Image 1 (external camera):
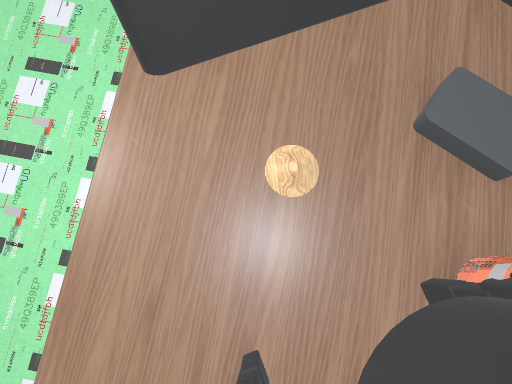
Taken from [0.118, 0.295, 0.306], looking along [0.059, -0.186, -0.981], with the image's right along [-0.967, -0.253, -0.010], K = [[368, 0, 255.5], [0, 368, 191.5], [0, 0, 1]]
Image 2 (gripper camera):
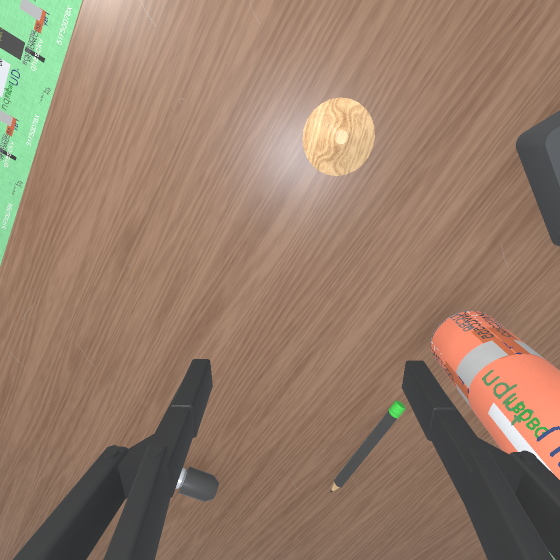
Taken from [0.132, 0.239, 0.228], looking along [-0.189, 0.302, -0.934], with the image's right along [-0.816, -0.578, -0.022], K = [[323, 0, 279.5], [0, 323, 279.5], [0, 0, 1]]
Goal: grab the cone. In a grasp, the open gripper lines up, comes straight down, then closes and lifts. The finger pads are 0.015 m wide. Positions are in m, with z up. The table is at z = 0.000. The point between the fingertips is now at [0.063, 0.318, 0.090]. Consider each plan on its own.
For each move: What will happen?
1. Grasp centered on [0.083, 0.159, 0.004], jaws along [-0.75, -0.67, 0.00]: A finger hits the cone on the way in.
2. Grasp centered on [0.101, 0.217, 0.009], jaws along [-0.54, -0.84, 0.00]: It slips out of the fingers as they lift.
